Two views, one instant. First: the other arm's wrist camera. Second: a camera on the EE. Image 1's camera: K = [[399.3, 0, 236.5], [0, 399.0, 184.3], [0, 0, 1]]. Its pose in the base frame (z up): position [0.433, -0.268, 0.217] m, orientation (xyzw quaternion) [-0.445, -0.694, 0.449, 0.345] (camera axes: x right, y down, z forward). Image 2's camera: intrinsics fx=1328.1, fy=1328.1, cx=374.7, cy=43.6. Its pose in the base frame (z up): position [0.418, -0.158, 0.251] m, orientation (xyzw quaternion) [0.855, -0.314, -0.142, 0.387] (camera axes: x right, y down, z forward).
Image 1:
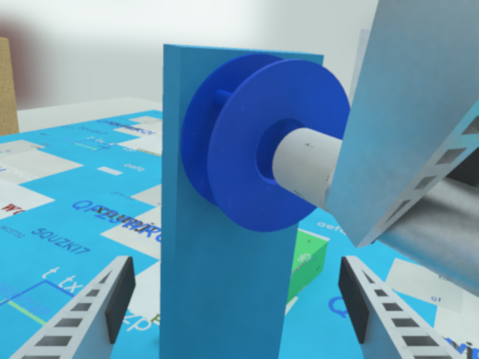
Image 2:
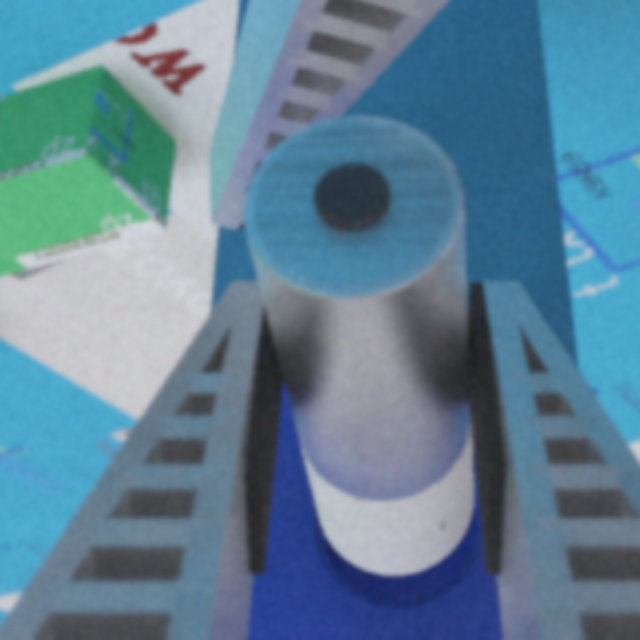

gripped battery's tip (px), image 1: (297, 159)
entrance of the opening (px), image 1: (283, 152)
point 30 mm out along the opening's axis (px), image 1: (348, 181)
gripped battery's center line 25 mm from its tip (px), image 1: (354, 185)
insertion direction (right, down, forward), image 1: [-0.53, -0.34, 0.78]
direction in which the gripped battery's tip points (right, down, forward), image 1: [-0.53, -0.34, 0.78]
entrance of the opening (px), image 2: (398, 520)
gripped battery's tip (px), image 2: (395, 497)
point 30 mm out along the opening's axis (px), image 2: (384, 424)
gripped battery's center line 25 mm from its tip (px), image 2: (383, 413)
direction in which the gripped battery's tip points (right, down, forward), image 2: [0.07, 0.66, 0.75]
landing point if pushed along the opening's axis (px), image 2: (398, 519)
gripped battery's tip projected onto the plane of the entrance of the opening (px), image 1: (283, 152)

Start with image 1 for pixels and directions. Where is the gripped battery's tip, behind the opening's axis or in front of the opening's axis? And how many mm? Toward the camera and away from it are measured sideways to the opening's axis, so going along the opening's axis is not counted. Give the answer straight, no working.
behind, 0.1 mm
